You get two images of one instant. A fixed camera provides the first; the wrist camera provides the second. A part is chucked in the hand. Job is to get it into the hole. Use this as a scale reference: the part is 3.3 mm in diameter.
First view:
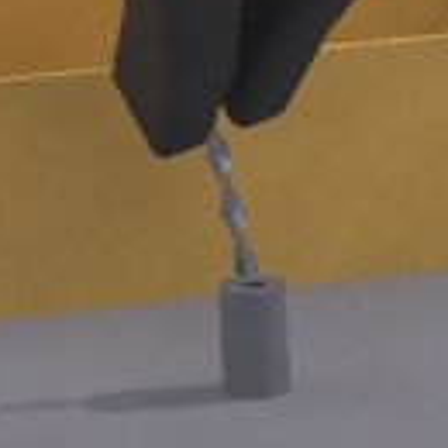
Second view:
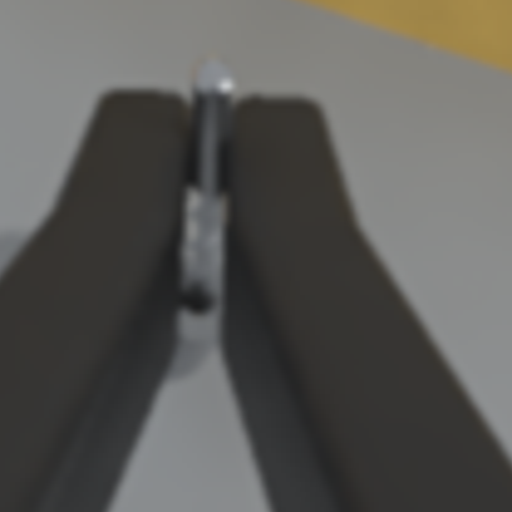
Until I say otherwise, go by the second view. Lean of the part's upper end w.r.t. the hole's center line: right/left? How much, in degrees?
Left, 11.7 degrees

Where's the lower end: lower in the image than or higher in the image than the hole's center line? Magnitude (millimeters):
Higher, 1.4 mm

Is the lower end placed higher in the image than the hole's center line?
Yes

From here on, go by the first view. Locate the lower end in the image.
(247, 272)

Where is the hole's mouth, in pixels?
(252, 283)

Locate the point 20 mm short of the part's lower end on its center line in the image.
(214, 138)

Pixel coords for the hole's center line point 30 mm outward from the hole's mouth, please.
(242, 69)

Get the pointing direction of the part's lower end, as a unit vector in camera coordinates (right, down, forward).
[0.25, 0.91, 0.34]

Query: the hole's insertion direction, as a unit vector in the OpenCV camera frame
[0.06, 0.96, 0.28]

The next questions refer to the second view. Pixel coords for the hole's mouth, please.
(198, 298)

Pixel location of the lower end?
(202, 281)

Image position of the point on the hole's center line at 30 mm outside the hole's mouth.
(271, 193)

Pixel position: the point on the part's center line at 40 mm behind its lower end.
(210, 118)

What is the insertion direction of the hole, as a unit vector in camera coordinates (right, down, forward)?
[-0.24, 0.47, 0.85]

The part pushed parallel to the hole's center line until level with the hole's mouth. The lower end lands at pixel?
(199, 285)

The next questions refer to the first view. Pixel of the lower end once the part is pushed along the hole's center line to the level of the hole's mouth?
(247, 281)
